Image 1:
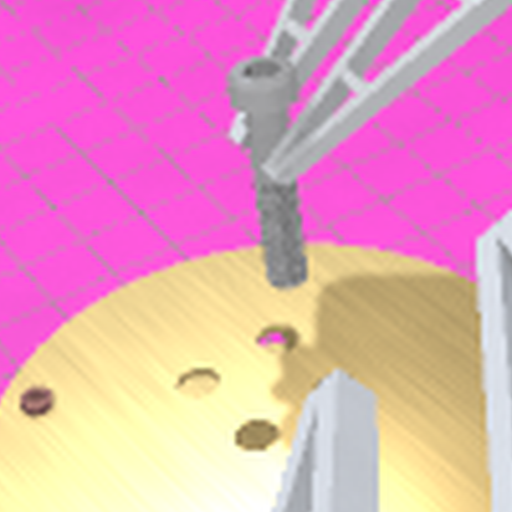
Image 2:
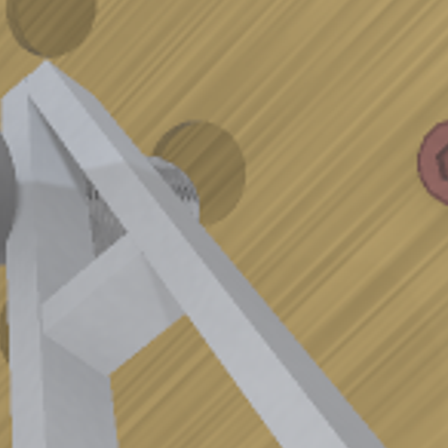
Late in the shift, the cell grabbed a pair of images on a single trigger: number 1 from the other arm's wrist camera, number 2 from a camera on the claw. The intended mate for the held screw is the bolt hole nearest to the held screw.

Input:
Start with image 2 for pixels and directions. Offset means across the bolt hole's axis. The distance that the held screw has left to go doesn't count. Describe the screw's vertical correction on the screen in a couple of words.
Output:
Move it up
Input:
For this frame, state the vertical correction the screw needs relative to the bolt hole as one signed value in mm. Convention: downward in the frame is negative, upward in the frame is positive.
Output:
+3 mm
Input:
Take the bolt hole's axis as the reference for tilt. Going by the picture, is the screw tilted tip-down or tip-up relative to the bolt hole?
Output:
tip-down
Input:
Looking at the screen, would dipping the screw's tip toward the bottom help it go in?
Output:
No
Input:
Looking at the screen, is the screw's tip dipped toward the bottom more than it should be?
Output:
Yes
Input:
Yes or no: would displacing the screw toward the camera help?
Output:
No
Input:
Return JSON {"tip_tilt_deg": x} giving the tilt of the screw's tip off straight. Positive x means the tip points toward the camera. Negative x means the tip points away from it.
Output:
{"tip_tilt_deg": -6}
